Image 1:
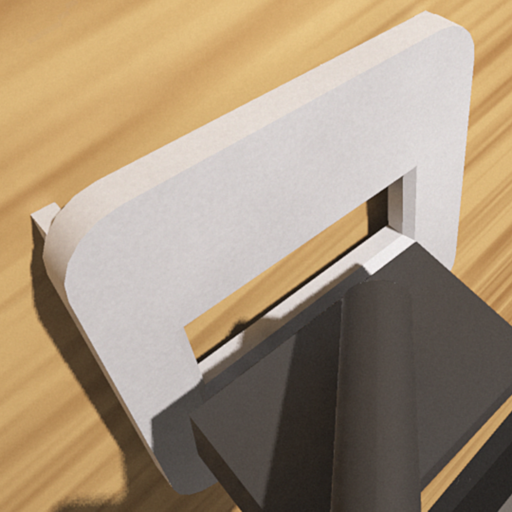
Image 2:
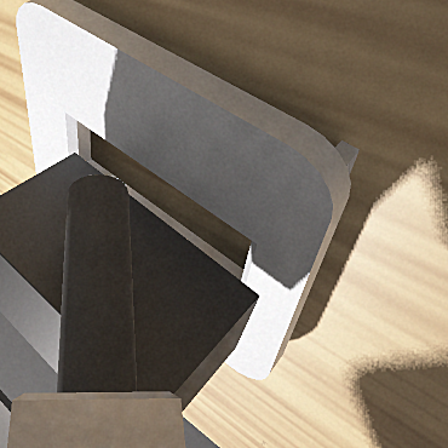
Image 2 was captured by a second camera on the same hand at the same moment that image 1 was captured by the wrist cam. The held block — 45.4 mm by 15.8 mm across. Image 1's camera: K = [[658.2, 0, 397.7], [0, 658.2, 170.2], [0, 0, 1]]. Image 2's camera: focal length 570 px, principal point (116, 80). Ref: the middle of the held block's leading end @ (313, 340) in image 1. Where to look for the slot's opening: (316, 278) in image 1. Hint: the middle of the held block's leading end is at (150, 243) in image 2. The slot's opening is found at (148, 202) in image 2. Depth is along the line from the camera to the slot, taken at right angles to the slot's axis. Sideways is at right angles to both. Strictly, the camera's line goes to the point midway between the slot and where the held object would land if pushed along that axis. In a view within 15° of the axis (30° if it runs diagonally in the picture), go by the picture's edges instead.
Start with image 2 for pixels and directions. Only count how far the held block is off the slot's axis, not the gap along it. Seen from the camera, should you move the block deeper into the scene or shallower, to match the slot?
Deeper
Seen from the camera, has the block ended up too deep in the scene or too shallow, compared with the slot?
Too shallow
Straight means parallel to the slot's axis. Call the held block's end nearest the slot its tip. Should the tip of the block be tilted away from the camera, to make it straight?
No
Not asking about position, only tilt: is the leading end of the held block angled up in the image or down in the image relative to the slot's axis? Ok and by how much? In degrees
4° down
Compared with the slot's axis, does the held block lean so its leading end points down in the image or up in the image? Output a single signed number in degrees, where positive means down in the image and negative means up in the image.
+4
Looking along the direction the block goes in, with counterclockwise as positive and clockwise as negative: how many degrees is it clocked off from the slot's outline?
-2°
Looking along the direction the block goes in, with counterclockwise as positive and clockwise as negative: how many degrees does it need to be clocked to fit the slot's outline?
2°
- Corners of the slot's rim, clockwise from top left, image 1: (189, 331), (410, 177), (408, 239), (211, 391)
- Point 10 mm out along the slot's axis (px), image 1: (355, 312)
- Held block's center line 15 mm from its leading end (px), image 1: (376, 407)
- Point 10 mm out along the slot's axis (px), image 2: (116, 231)
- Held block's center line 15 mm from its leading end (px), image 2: (97, 286)
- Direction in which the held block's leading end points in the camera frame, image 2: [0.68, -0.33, 0.66]
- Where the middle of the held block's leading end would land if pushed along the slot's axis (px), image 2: (177, 218)
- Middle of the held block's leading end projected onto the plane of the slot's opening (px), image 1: (282, 310)
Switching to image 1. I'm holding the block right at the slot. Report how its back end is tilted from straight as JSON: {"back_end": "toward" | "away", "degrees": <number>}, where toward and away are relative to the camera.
{"back_end": "away", "degrees": 9}
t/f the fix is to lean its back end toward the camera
true
